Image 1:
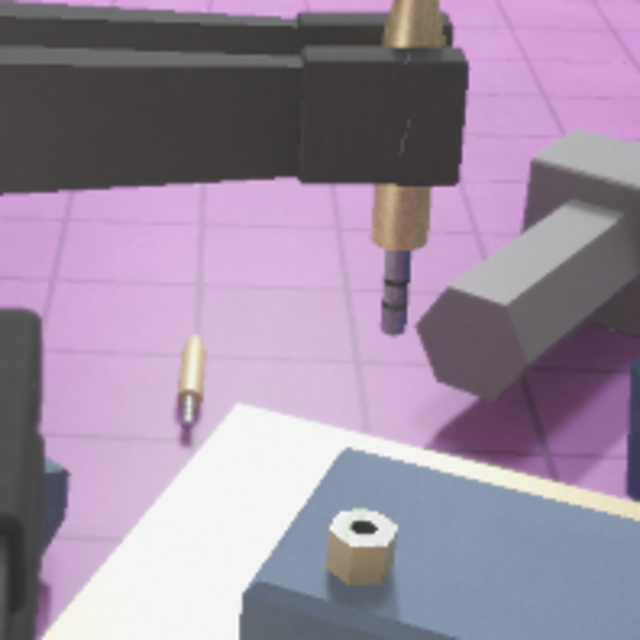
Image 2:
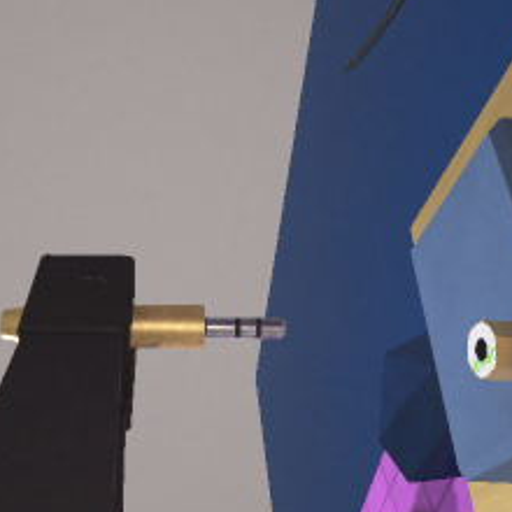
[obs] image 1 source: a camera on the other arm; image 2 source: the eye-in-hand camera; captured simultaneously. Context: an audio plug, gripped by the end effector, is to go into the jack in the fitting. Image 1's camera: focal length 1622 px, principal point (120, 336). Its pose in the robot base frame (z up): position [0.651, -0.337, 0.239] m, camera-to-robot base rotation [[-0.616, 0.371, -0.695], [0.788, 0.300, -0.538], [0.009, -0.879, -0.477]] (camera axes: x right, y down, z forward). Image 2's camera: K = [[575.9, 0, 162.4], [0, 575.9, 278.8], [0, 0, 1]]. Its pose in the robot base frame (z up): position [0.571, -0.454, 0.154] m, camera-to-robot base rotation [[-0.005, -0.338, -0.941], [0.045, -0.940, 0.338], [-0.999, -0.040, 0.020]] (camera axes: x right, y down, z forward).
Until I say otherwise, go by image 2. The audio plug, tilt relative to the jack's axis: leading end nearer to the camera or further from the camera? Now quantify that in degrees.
further, 0.8°
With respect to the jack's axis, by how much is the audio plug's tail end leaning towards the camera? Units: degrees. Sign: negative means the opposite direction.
+0.8
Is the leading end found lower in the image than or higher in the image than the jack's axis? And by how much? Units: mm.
higher, 2.2 mm
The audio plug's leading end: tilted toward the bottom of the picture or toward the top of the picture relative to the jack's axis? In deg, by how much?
up, 1.5°
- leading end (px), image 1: (392, 332)
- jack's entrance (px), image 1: (363, 528)
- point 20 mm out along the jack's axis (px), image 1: (374, 412)
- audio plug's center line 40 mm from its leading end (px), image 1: (412, 50)
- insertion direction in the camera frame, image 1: [-0.01, 0.88, 0.48]
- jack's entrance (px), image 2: (481, 349)
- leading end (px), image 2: (284, 328)
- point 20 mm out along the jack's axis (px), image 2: (364, 344)
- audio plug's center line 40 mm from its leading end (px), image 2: (53, 324)
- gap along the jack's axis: 34.0 mm
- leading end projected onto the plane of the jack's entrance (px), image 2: (482, 336)
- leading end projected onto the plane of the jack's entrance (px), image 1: (372, 536)
